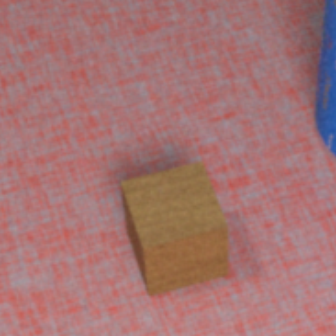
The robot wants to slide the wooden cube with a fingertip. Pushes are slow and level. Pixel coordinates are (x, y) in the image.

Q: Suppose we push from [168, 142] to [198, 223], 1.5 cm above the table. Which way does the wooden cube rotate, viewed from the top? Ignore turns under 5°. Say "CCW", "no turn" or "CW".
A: CW
